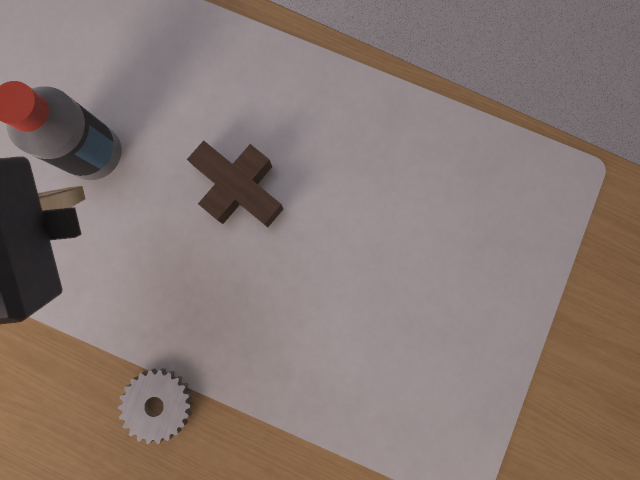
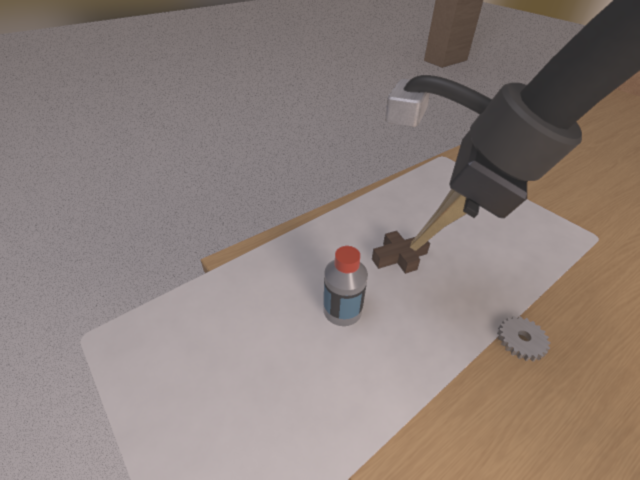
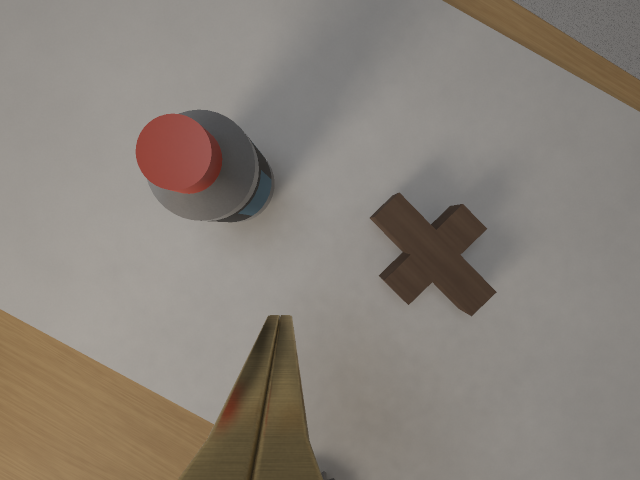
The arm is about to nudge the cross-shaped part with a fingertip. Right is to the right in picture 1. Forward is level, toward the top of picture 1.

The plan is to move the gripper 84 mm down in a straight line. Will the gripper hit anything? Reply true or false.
false
